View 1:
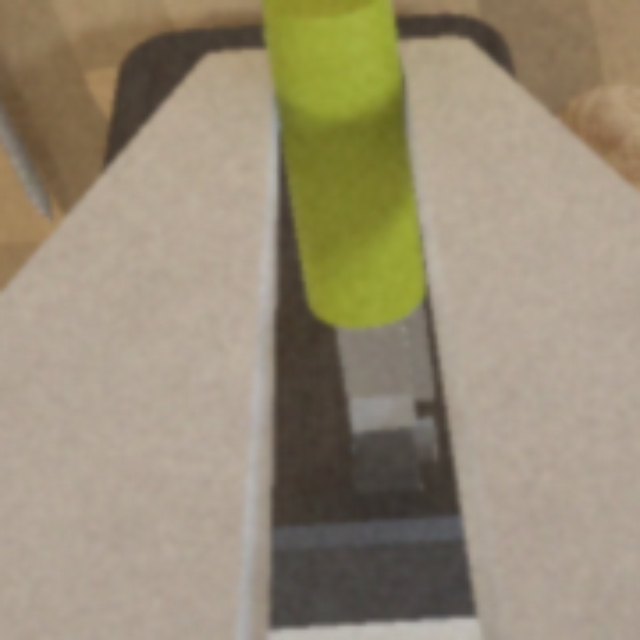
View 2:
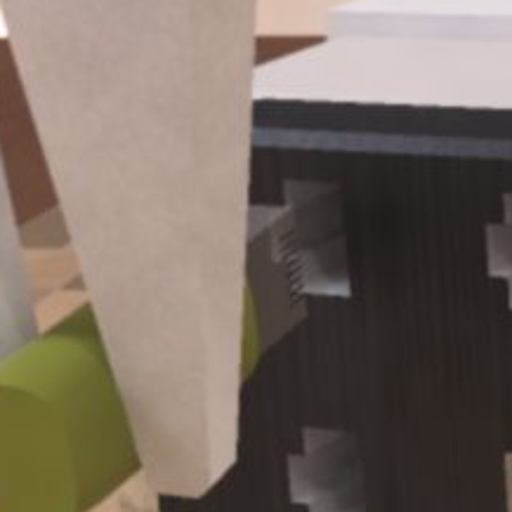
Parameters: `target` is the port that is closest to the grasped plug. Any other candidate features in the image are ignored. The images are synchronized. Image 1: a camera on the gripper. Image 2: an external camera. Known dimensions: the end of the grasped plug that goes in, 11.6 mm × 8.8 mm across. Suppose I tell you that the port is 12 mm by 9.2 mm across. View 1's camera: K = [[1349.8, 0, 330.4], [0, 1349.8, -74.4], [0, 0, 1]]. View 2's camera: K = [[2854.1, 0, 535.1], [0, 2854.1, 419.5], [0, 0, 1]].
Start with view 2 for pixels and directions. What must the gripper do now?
Swing the grasped plug's tail end 7.4° up in the image, pivoting on its leading end. Then guide it straight in.
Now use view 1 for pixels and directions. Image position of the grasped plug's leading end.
(381, 388)
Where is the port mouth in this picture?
(384, 441)
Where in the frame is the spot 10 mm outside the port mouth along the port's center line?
(381, 381)
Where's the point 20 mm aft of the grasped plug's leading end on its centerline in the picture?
(360, 239)
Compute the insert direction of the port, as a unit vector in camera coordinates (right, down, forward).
[0.05, 0.84, 0.53]
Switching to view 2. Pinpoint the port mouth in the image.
(316, 238)
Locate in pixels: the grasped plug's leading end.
(272, 258)
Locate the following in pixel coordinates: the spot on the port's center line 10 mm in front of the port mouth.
(267, 261)
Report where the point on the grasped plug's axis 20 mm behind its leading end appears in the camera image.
(179, 332)
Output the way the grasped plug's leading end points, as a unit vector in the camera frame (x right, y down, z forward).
[0.37, -0.40, 0.84]
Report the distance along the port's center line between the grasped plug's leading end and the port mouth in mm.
9 mm
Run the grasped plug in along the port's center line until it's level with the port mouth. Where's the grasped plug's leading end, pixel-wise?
(316, 238)
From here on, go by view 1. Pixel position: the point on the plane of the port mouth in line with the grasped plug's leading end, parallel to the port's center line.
(384, 442)
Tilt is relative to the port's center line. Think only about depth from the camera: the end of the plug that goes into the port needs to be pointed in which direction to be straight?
Away from the camera
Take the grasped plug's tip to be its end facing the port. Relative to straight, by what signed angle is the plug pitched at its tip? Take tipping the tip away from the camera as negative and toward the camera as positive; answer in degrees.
+6.3°
